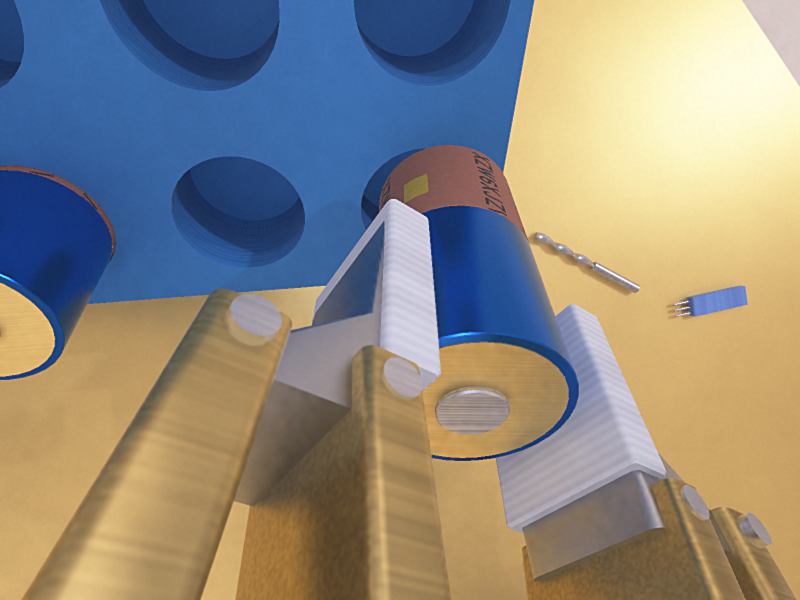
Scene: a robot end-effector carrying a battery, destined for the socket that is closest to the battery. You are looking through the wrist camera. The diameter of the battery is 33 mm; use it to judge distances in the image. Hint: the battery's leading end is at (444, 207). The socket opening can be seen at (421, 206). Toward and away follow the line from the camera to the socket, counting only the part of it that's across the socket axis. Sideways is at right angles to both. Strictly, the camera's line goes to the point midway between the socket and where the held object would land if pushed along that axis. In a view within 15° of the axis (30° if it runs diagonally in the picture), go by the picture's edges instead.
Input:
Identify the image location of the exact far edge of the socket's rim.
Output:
(439, 250)

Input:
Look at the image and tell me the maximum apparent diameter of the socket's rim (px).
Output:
122

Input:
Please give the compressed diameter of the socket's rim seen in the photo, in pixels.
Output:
104

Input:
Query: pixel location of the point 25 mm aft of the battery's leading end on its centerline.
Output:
(452, 267)

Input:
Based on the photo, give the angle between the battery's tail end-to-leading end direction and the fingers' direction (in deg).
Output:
0.0

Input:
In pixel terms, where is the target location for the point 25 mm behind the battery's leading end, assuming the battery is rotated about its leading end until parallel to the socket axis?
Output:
(470, 266)

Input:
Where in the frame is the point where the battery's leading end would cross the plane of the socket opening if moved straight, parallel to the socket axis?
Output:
(435, 187)

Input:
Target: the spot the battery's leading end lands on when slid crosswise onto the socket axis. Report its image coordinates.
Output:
(428, 227)

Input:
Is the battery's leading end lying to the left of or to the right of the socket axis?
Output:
Right

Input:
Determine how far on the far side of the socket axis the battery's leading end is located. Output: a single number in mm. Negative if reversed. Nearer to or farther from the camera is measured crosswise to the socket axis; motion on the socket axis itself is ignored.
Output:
-3.7

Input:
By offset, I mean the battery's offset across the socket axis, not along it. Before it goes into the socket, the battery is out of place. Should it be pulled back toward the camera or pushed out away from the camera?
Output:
Pushed out

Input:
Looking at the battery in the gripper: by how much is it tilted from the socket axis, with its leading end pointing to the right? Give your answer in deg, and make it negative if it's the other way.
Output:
+8.2

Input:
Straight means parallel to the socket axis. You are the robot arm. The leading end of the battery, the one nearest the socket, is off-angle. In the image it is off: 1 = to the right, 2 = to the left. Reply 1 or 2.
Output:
1

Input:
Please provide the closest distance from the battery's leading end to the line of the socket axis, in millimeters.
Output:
6.7
